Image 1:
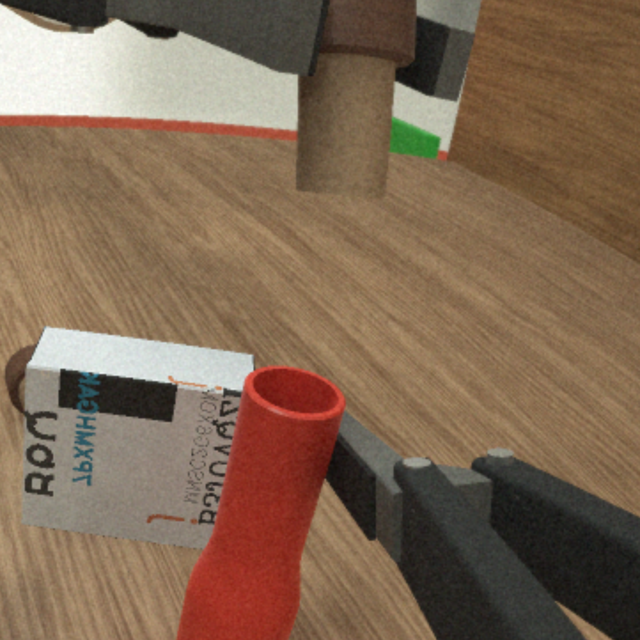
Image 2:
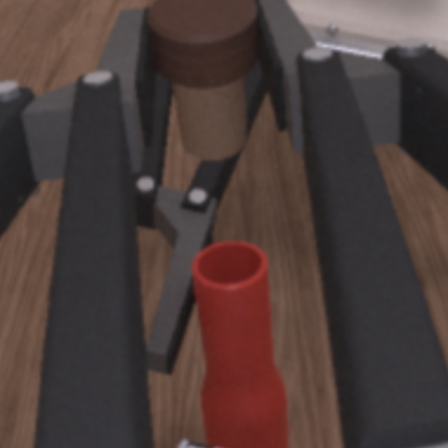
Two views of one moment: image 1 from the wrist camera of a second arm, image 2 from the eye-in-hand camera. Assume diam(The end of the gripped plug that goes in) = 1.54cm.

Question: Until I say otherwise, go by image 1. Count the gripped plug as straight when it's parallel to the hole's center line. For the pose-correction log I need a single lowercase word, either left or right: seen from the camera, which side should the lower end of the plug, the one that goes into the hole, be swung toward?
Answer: left

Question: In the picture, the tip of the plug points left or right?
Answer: right

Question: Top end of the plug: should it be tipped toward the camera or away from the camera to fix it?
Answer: toward

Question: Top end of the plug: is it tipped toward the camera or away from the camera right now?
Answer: away

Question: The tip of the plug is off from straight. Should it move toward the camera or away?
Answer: away
